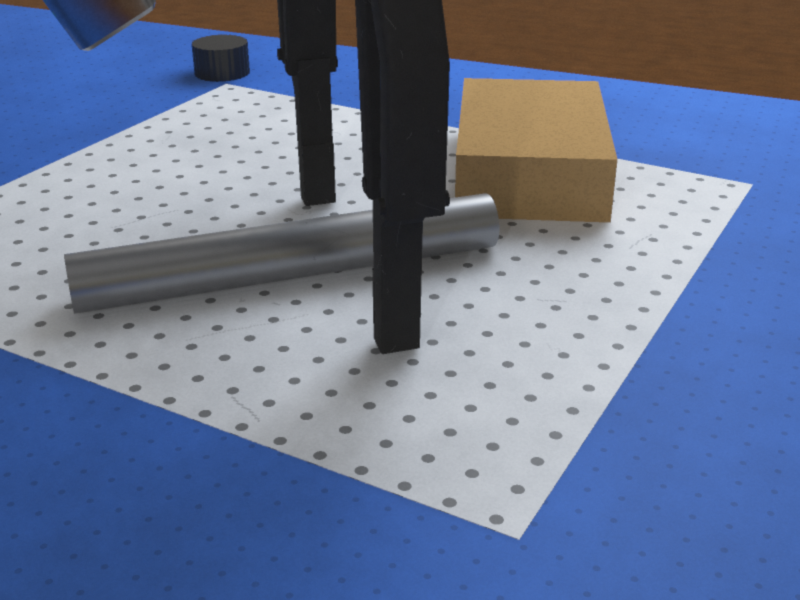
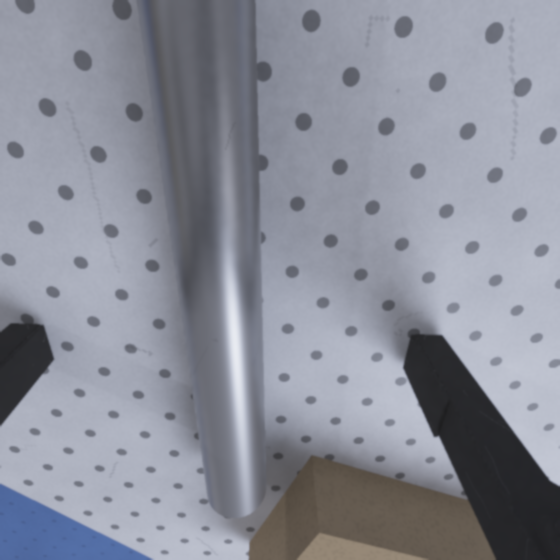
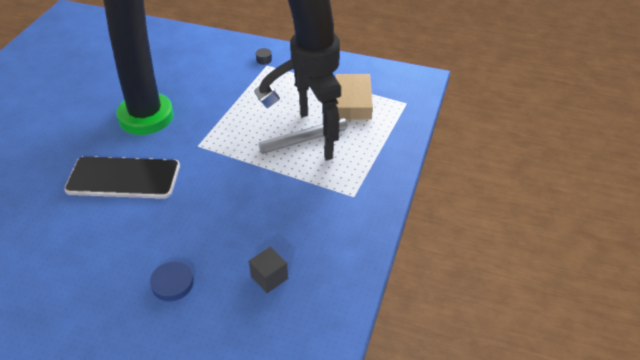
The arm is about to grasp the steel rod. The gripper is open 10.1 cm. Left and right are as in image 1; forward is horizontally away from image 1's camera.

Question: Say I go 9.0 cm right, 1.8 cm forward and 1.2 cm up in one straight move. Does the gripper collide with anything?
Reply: Yes
